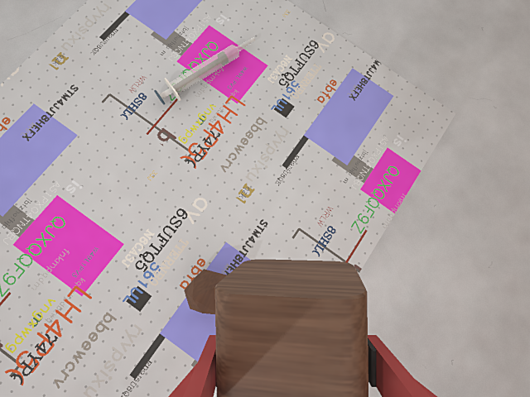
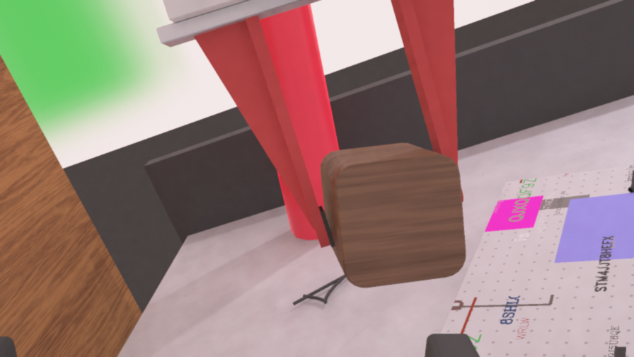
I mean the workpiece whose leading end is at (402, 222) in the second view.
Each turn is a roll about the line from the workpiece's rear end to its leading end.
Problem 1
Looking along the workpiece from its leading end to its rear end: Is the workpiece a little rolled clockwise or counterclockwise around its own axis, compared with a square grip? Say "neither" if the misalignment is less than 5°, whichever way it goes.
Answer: clockwise

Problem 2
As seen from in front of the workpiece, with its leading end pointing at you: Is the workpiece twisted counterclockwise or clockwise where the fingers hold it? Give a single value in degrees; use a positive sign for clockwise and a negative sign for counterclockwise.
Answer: 11
